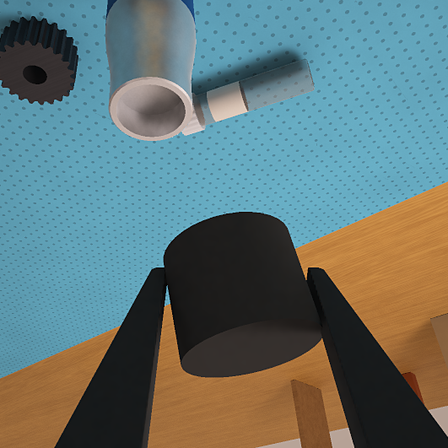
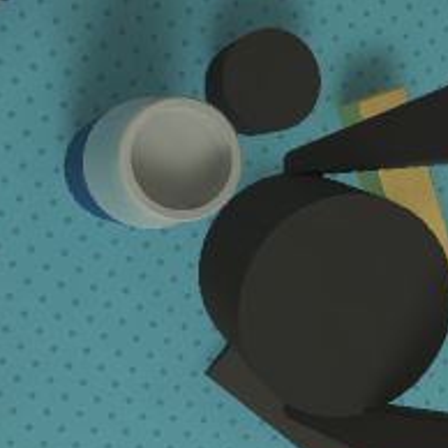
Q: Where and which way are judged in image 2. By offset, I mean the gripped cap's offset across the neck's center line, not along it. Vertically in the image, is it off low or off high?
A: Low
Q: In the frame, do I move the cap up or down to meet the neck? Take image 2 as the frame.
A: up
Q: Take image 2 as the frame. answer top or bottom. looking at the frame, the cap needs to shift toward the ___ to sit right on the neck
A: top
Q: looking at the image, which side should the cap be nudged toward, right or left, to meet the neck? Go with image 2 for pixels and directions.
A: left
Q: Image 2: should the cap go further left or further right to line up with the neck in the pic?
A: further left
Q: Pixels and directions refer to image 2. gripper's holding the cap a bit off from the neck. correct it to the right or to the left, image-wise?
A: to the left
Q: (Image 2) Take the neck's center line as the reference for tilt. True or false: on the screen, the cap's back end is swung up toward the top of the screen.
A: False
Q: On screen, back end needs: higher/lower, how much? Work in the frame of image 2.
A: Higher, 7.4°
